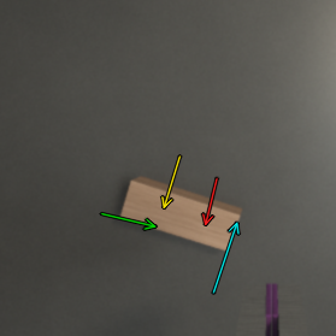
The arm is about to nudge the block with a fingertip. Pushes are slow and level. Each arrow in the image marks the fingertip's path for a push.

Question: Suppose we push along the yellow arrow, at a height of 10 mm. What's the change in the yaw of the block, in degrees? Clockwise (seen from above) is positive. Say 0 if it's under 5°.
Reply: -28
